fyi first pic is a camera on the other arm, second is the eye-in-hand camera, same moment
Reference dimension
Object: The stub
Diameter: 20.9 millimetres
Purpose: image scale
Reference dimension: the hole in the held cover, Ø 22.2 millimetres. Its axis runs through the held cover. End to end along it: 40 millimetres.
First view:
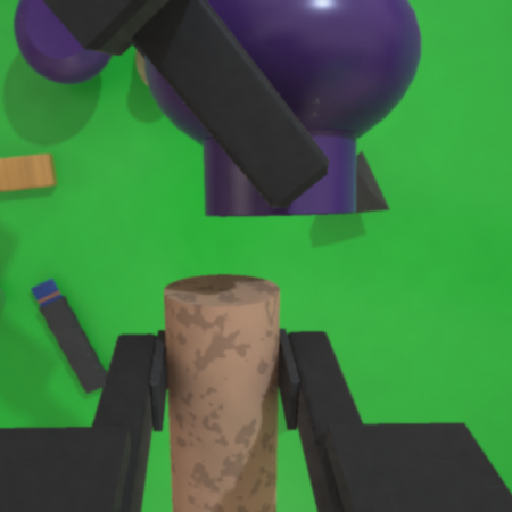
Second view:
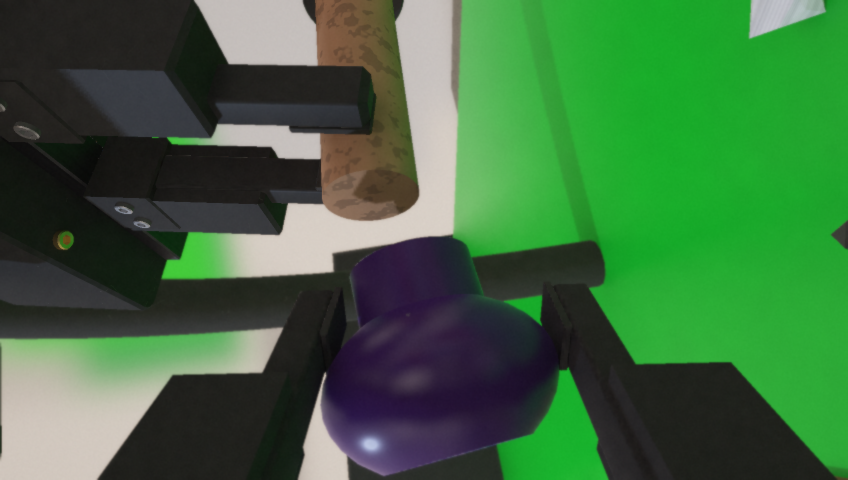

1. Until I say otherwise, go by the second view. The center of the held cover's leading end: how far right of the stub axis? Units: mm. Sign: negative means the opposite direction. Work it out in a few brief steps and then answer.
Leading end at (409, 265), stub at (371, 197)
Gap along the axis ≈ 12.3 mm
Pushed straight on, it lands at (404, 218)
Its miss has a component of 30.0 px right
Scale that way ≈ 4.42 px/mm
Offset = 30.0 / 4.42 = 6.8 mm
Answer: 6.8

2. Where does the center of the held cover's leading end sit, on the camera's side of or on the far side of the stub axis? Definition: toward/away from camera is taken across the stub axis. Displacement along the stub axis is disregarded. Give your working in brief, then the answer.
The second view: leading end at (409, 265), stub at (371, 197)
The first view: leading end at (278, 214), stub at (221, 288)
Let g be the gap along the axis, d the offset away from the second view's camera, and s the offset to the right in the second view
s ≈ 6.8 mm
In the second view it looks 16.0 mm out along the axis: 0.85 g + 0.52 d - 0.02 s = 16.0
In the first view it looks 10.8 mm across the axis (right is positive): 1.0 d + 0.02 s = 10.8
Solving: g = 12.5 mm, d = 10.7 mm
Answer: far side

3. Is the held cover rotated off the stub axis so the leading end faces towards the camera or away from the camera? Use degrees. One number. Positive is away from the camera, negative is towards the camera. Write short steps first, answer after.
If it were straight, the held cover would be seen about 67° from end-on
It's seen about 67° from end-on
Its tail end leans 67 - 67 = 0°
Answer: 0

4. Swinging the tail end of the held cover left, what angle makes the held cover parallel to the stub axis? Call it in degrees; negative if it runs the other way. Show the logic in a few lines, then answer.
Leading end at (409, 265)
30 mm back along its center line: (445, 400)
If it were straight, that would be at (426, 404)
The difference has a component of 18.4 px right
At about 5.04 px/mm, that's 18.4 / 5.04 = 3.7 mm
Its tail end leans asin(3.7 / 30) = 7° that way, so its leading end points left
Answer: 7
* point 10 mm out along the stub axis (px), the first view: (220, 234)
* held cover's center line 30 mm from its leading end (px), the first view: (277, 45)
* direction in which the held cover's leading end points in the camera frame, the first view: [0.03, 0.99, 0.13]
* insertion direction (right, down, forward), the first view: [0.02, 0.97, 0.25]
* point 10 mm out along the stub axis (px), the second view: (375, 239)
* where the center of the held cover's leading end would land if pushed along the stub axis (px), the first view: (277, 278)
